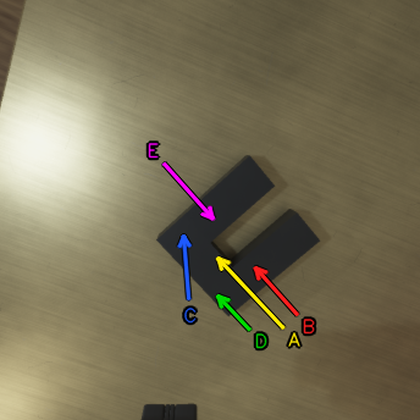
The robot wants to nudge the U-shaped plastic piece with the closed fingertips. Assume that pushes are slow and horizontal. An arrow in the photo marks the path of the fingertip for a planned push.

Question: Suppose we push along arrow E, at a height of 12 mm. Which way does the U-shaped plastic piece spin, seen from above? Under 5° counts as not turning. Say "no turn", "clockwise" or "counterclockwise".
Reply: no turn
